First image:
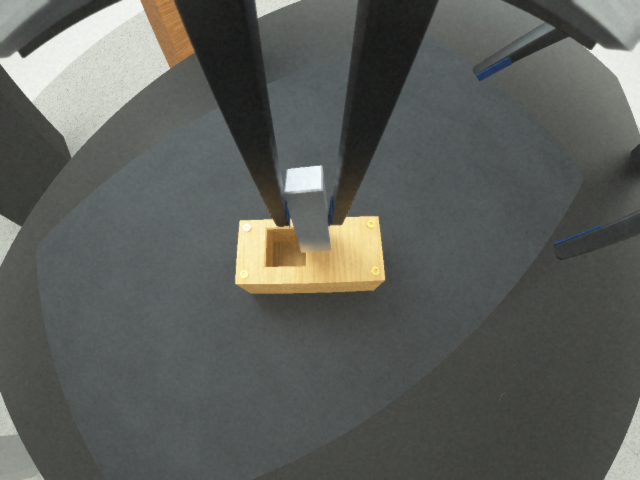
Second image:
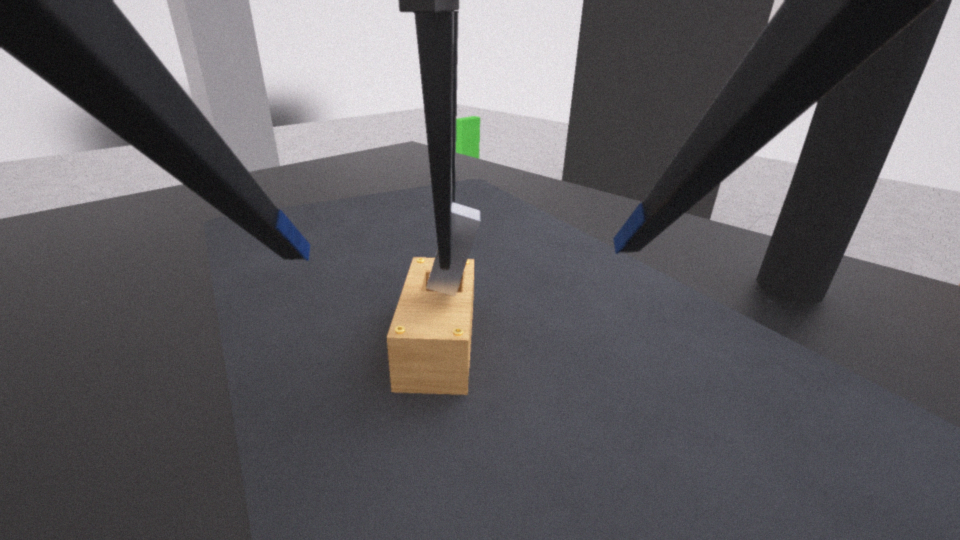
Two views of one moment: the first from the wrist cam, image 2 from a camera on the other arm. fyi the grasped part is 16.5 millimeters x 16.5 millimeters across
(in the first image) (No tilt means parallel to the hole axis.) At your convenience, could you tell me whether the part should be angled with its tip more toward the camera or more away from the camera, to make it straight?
Away
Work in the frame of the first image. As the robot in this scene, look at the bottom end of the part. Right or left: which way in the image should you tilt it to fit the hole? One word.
left
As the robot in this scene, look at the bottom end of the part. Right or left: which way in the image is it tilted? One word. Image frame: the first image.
right
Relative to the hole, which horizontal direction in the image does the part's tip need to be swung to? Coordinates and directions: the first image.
Left
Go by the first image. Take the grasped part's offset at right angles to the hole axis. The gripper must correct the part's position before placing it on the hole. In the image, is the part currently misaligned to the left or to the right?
To the right
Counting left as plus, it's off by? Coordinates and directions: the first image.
-18.1 mm
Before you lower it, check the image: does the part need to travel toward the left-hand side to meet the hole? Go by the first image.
Yes
